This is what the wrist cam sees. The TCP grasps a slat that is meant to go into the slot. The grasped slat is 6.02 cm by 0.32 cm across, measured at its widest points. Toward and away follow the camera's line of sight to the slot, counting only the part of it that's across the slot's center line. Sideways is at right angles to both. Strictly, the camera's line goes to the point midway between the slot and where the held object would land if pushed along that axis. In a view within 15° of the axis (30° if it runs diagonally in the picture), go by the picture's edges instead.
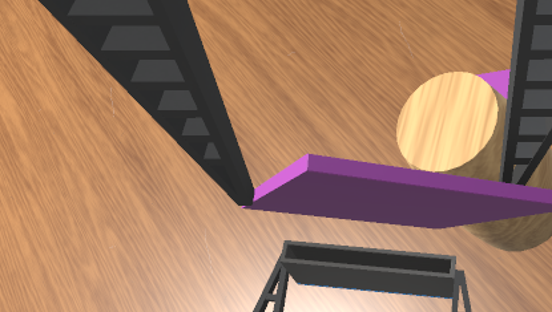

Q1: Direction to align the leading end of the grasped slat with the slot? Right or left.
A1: Right
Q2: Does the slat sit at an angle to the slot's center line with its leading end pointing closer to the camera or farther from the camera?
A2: Farther
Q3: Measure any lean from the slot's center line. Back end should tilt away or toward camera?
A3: away
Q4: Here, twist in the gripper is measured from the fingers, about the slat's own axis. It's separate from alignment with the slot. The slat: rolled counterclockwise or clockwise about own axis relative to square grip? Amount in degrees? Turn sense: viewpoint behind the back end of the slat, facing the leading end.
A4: 4 degrees clockwise
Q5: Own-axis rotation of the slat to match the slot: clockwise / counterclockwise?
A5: Clockwise
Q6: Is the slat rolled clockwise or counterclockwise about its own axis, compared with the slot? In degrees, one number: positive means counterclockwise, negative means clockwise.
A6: 6
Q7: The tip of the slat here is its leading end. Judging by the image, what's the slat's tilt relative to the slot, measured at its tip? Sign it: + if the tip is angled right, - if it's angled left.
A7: -19°
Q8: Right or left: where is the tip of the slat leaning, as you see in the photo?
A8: left
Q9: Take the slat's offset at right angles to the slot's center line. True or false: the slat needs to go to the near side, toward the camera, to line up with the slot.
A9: False
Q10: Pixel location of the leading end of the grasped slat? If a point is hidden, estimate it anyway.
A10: (346, 214)
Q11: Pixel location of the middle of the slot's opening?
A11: (368, 258)
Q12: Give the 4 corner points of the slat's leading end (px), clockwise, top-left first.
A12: (242, 196), (438, 219), (437, 229), (241, 208)
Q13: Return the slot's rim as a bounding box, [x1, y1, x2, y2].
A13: [285, 244, 451, 273]
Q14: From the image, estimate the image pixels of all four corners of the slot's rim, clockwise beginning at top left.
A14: (287, 244), (451, 259), (450, 273), (285, 257)
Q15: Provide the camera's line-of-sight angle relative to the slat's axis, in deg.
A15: 18
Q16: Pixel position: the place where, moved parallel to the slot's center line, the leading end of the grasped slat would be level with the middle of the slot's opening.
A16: (366, 268)
